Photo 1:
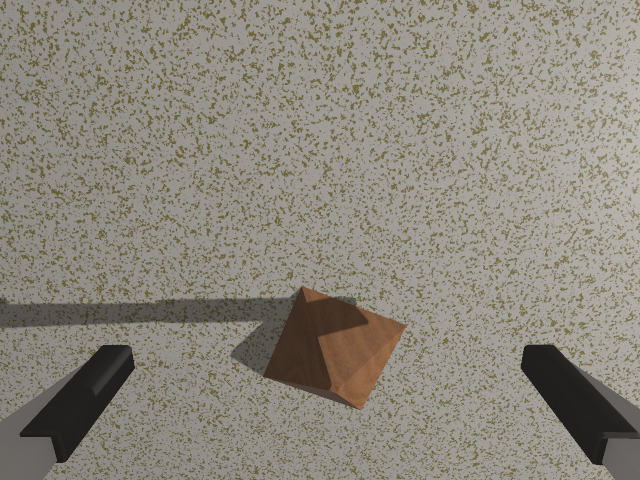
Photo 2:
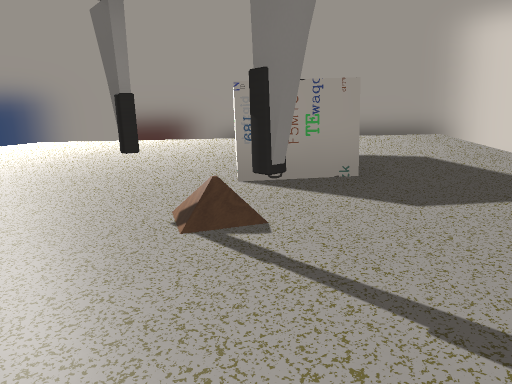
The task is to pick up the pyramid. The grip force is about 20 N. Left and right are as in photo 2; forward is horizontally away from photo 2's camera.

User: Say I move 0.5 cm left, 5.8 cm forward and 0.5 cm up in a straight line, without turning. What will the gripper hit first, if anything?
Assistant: Nothing
